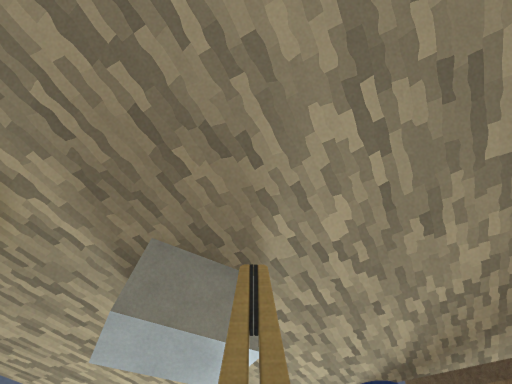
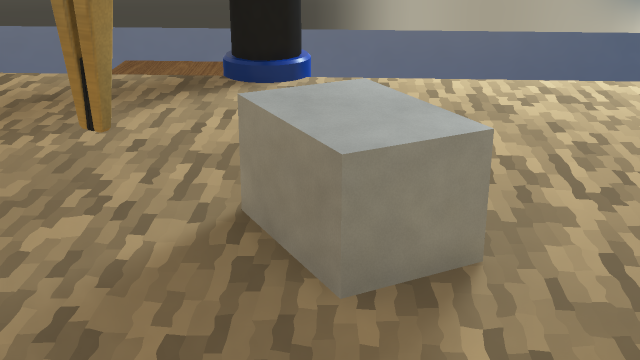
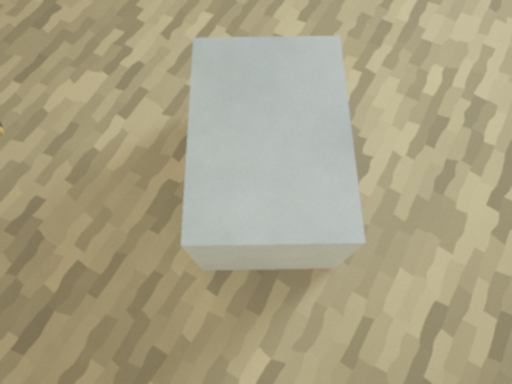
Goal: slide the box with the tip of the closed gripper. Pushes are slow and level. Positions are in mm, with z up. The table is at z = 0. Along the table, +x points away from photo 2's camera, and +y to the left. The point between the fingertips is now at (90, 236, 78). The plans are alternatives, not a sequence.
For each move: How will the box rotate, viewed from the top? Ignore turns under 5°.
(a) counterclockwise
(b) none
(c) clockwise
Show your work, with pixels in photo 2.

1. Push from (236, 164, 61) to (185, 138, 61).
Center of mass: (354, 173)
Path: (280, 88) to (323, 109)
Looking along the push, its line passes 1 mm left of the center of mass.
That leaves almost no lever to turn it.
Answer: b

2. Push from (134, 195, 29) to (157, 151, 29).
Center of mass: (354, 173)
Path: (209, 197) to (298, 181)
Looking along the push, its line passes 17 mm left of the center of mass.
Pushing on the left turns it clockwise.
Answer: c

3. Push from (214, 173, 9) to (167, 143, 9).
Center of mass: (354, 173)
Path: (265, 178) to (313, 207)
Looking along the push, its line passes 11 mm right of the center of mass.
Pushing on the right turns it counterclockwise.
Answer: a
